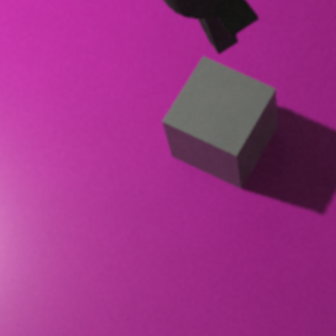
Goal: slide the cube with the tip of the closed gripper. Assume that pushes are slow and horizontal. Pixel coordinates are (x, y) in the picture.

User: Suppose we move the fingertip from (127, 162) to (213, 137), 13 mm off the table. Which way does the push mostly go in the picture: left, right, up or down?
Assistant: right

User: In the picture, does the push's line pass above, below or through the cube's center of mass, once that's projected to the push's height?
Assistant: Through it

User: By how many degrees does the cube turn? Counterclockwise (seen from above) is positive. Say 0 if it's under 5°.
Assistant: 0
